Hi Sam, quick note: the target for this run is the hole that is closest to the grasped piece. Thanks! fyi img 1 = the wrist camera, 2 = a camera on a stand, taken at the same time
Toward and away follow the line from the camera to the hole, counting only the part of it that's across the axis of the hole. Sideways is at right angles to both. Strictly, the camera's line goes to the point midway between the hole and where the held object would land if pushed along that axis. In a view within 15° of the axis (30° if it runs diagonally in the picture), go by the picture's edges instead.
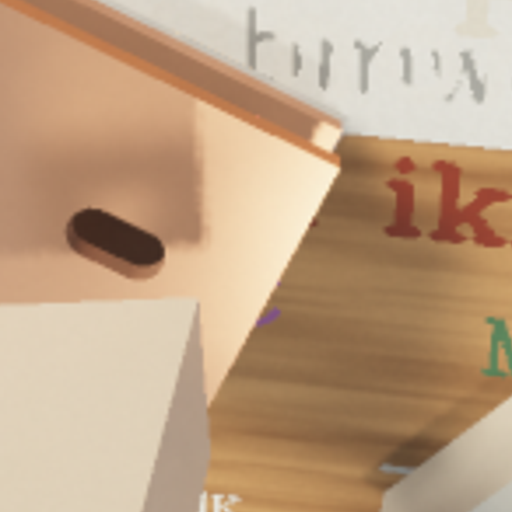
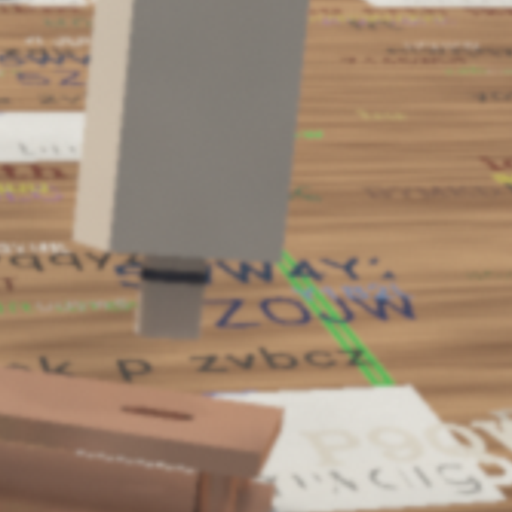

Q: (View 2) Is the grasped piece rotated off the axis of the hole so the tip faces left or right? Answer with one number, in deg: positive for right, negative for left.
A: 1

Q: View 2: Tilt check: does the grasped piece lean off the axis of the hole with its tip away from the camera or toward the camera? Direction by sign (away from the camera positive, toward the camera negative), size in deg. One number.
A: -2

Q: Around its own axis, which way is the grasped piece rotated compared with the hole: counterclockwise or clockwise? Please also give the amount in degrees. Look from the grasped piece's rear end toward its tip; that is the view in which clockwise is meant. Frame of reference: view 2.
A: Counterclockwise, 30 degrees

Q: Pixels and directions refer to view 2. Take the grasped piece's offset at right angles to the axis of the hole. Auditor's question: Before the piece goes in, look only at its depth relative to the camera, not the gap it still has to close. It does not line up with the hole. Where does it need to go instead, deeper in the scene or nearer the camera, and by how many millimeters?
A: Deeper in the scene, 4.0 mm

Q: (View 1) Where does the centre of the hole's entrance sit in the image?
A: (115, 244)

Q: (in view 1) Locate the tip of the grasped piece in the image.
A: (87, 330)

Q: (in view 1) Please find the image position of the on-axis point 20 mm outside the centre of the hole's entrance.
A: (82, 334)

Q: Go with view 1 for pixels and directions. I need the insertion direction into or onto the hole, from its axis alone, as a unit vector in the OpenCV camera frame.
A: [0.01, -0.26, 0.96]

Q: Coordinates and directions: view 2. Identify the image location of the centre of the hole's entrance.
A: (157, 413)

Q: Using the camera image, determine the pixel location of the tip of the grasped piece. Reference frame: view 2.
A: (167, 336)

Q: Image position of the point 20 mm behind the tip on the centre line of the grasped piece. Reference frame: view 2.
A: (183, 181)

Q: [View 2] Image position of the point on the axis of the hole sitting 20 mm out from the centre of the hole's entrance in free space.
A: (174, 262)

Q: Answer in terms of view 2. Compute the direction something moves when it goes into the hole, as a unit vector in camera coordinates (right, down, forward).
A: [-0.11, 0.99, 0.10]

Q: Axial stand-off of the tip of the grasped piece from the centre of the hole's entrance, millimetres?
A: 10.9 mm

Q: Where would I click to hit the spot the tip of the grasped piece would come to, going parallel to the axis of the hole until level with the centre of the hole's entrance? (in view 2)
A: (158, 419)

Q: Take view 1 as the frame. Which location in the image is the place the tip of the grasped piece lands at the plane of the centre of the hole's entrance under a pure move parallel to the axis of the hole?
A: (104, 282)

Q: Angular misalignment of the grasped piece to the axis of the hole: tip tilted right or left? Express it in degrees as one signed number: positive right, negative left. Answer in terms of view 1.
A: 1
